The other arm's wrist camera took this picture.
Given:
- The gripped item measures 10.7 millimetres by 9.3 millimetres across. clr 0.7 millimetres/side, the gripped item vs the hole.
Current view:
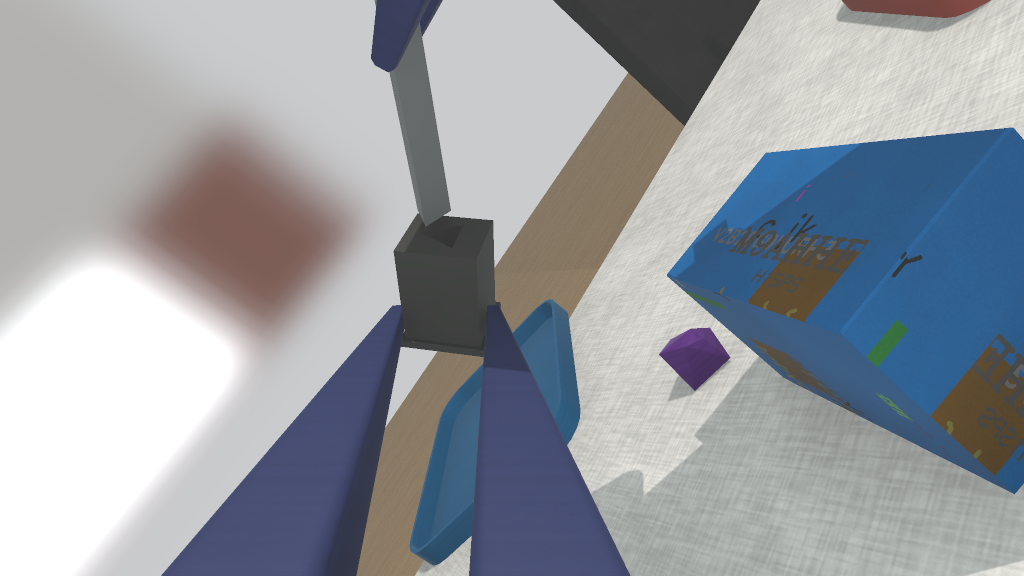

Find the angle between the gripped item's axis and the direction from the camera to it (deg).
60°

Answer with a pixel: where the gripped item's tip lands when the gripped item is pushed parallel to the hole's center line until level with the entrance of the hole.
[431, 218]

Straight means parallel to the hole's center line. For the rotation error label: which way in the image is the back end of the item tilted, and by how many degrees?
Left, 5°

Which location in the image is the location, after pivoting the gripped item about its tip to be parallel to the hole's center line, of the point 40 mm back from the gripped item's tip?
[419, 82]

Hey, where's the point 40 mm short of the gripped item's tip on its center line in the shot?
[406, 84]

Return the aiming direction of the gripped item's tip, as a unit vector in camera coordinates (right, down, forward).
[0.08, 0.78, 0.61]

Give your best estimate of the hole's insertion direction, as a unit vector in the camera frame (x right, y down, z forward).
[0.00, 0.81, 0.59]

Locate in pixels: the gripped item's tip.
[431, 215]

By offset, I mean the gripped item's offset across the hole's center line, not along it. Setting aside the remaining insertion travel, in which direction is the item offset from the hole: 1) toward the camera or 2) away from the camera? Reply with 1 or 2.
2

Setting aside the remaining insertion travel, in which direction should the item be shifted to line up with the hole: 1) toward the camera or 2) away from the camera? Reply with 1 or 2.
1

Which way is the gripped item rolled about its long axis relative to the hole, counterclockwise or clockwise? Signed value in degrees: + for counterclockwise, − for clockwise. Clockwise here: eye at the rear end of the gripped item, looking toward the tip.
-29

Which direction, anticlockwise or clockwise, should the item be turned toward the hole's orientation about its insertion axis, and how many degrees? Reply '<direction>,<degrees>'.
anticlockwise,29

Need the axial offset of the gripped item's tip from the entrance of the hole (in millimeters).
0.9 mm
